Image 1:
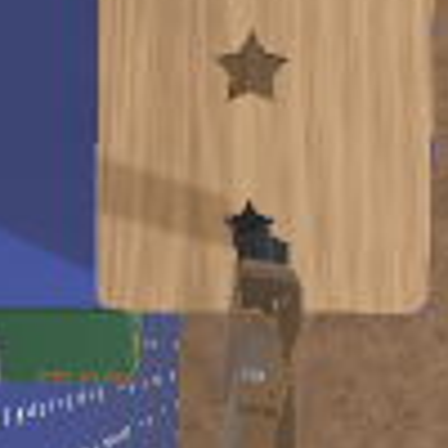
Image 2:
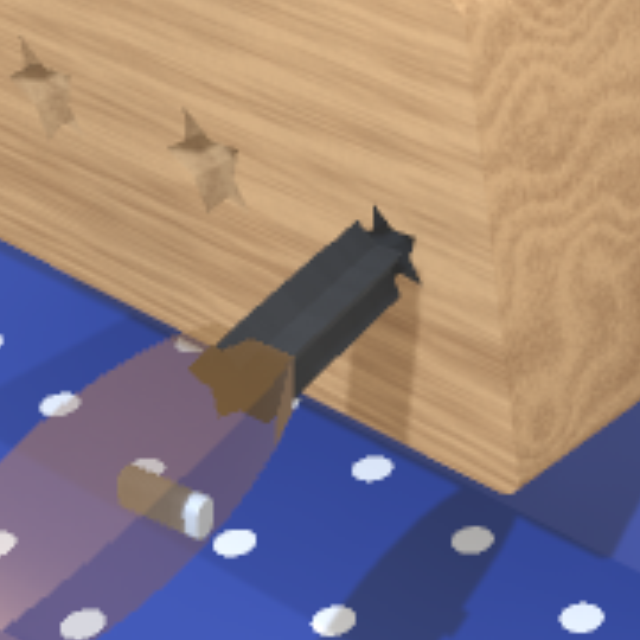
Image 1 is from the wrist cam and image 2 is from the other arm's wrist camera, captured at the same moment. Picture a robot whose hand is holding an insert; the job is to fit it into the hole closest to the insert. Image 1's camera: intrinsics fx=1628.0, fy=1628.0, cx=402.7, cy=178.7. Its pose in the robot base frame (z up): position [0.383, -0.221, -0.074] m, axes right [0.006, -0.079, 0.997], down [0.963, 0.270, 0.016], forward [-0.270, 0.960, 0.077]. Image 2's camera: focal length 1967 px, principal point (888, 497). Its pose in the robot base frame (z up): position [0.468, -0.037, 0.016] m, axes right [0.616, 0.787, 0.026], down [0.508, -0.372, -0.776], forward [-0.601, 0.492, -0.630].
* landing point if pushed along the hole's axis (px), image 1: (261, 243)
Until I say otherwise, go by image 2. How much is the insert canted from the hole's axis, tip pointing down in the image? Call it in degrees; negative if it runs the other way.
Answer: -9
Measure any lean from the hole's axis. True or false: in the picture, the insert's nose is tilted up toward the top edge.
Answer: True
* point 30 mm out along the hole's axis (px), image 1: (245, 240)
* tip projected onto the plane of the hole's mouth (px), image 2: (407, 238)
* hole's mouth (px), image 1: (249, 227)
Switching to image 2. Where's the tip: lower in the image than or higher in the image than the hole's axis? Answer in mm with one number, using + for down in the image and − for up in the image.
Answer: -0.1
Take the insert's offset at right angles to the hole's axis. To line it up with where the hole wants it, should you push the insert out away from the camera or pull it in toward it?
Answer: Push out
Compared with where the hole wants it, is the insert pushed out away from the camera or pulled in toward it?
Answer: Pulled in
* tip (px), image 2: (369, 260)
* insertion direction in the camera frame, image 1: [-0.08, -0.03, 1.00]
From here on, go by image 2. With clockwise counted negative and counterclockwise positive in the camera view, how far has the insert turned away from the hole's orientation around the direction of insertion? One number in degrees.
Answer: -11°
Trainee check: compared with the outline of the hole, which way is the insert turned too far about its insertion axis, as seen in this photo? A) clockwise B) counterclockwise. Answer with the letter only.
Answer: A
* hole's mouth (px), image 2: (390, 249)
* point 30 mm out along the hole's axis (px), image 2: (115, 408)
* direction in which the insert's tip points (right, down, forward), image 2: [0.34, -0.58, 0.74]
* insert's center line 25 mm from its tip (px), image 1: (260, 304)
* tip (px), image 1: (261, 245)
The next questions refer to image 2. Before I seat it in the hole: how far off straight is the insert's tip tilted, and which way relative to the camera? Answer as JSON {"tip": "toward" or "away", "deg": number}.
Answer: {"tip": "away", "deg": 12}
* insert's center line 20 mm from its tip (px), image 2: (235, 383)
